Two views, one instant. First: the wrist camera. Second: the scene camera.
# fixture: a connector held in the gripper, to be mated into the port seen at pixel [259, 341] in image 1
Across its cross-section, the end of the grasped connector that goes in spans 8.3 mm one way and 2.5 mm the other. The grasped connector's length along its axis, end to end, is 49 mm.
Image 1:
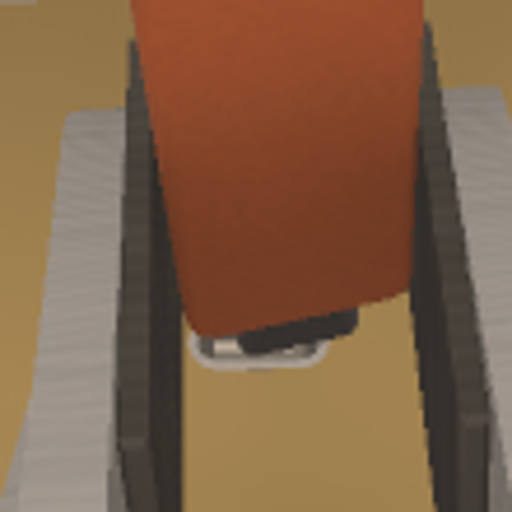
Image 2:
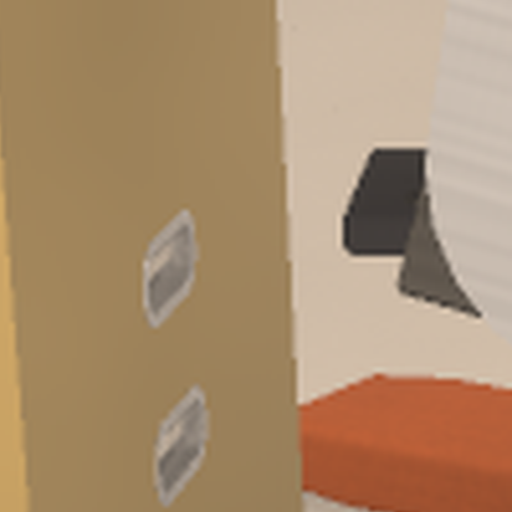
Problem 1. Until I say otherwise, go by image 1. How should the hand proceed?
Turn the connector 13 deg clockwise, as seen from its back end. Move the connector 2.7 mm to the left and 4.6 mm away from the viewer. Then push it straight in.
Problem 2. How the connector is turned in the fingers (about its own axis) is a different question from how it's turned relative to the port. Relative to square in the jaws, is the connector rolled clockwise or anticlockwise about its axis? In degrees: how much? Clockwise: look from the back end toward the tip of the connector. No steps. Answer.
10 deg anticlockwise
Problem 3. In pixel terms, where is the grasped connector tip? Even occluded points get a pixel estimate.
(297, 331)
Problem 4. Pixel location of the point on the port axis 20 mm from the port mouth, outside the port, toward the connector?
(245, 206)
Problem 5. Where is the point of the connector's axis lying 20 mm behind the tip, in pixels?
(288, 181)
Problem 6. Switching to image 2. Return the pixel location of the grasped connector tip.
(358, 202)
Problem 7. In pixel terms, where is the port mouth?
(169, 268)
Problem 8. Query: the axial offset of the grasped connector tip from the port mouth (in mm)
10.6
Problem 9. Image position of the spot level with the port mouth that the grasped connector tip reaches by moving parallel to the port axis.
(148, 199)
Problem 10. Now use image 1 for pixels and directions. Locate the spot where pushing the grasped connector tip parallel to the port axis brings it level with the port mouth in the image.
(301, 395)
